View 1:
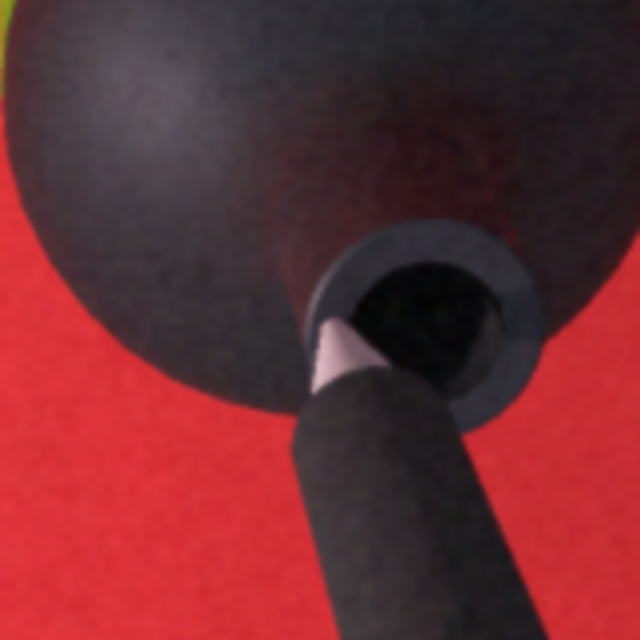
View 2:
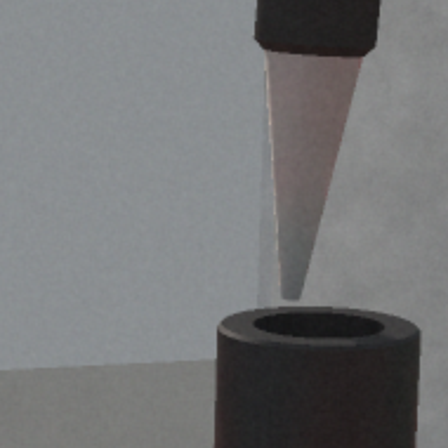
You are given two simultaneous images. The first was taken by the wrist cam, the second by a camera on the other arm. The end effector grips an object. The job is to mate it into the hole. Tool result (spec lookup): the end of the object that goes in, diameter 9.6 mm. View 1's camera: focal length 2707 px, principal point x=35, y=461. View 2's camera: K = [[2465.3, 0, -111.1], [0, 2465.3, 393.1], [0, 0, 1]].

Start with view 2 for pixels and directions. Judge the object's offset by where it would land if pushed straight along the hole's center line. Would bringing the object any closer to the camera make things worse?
No
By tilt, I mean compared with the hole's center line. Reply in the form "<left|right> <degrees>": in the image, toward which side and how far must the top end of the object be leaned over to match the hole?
left 3.3
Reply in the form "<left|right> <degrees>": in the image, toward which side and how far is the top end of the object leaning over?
right 3.3
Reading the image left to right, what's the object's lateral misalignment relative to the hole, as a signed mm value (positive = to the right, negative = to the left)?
-2.8 mm
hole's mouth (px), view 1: x=426, y=335
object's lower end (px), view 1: x=334, y=329
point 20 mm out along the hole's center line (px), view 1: x=464, y=439
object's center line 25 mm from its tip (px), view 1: x=373, y=442
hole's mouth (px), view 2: x=318, y=325
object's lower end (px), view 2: x=290, y=298
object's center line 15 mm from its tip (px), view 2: x=304, y=149
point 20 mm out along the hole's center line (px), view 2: x=326, y=120
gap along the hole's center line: 1.1 mm
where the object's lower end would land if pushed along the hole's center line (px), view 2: x=290, y=310
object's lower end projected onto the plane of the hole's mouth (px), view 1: x=332, y=324
